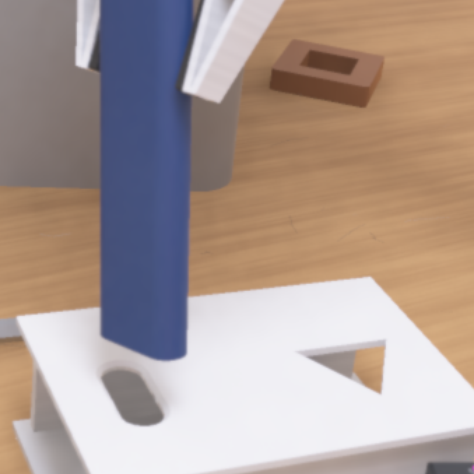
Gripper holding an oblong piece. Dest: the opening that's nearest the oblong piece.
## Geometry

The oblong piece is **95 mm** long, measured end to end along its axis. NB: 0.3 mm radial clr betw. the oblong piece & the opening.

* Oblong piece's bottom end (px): (143, 343)
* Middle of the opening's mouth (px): (132, 392)
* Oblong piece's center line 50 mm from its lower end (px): (145, 86)
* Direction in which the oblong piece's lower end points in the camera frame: [-0.04, 0.95, 0.30]
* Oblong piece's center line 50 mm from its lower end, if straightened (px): (164, 101)
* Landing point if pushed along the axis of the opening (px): (138, 400)
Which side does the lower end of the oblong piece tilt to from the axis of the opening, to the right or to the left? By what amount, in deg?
Right, 4 deg
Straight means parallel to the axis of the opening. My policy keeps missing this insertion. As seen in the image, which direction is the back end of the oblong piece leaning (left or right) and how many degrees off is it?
Left, 4 degrees
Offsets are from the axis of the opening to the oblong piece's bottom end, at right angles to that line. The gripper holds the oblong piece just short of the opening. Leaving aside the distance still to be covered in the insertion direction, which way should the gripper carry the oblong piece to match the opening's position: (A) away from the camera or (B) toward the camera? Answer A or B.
A
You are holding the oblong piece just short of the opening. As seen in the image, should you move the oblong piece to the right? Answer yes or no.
No
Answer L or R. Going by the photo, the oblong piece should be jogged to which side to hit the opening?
L
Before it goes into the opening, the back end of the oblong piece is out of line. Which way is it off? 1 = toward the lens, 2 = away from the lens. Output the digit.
2
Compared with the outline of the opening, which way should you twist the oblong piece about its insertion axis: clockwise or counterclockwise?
Twist it clockwise.
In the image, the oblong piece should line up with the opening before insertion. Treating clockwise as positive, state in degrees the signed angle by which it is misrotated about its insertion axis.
-24°
